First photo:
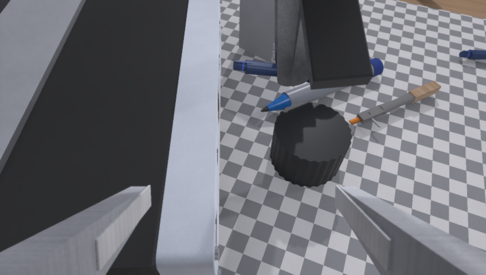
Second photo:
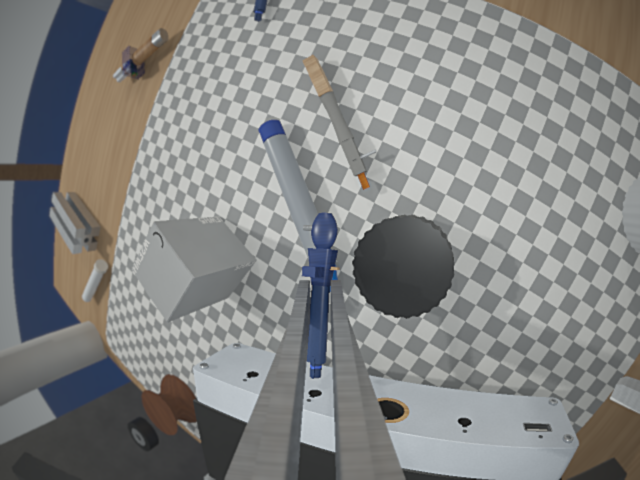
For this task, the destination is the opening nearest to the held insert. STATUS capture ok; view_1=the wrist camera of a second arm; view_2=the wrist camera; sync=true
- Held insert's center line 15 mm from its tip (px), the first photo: (258, 68)
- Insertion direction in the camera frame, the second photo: [-0.04, 0.99, 0.14]
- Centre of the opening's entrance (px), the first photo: (219, 65)
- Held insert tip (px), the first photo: (233, 65)
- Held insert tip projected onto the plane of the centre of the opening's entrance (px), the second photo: (314, 392)
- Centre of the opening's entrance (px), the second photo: (315, 393)
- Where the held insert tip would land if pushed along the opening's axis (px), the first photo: (219, 65)
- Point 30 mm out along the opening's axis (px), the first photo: (269, 65)
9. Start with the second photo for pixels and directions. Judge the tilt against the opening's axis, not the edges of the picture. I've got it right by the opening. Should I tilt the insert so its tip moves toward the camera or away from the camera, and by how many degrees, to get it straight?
Tip away from the camera, 10.9°
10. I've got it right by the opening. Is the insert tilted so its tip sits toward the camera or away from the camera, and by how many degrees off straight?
Tip toward the camera, 10.9°
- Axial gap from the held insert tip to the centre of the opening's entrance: 8.6 mm
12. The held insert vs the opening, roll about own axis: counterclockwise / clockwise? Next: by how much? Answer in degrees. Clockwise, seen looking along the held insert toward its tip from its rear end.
Hard to tell from this view: somewhere between 6.0° clockwise and 26.0° counterclockwise. I'd look again from closer, or from another side.
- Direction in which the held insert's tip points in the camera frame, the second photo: [-0.06, 1.00, -0.05]
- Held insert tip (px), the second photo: (315, 376)
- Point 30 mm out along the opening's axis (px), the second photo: (317, 334)
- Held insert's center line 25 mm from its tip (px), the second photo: (318, 322)
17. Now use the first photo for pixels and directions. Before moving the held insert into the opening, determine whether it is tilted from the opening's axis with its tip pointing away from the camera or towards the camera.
Towards
